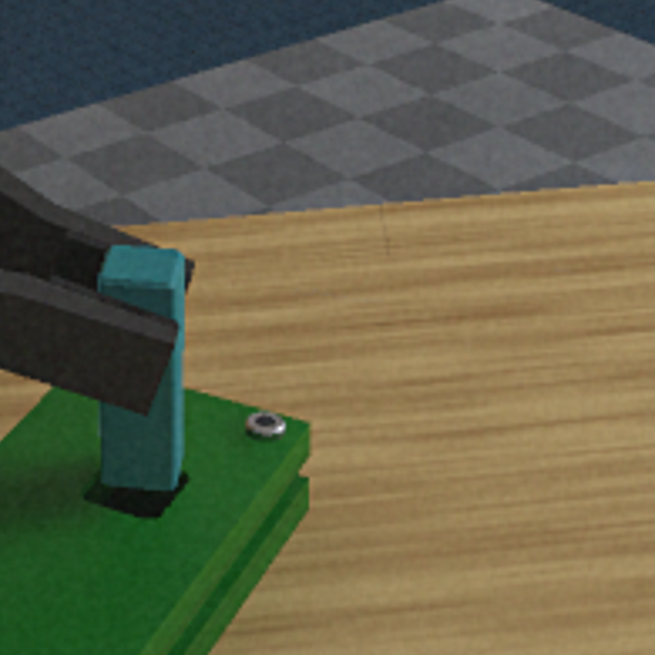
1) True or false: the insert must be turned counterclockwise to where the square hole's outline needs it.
False
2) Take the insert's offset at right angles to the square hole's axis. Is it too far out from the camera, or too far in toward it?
Too far out from the camera, 2.0 mm.
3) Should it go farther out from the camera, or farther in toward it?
Farther in toward the camera, 2.0 mm.
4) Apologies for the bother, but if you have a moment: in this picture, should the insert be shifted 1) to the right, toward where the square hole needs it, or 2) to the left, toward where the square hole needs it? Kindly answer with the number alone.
2
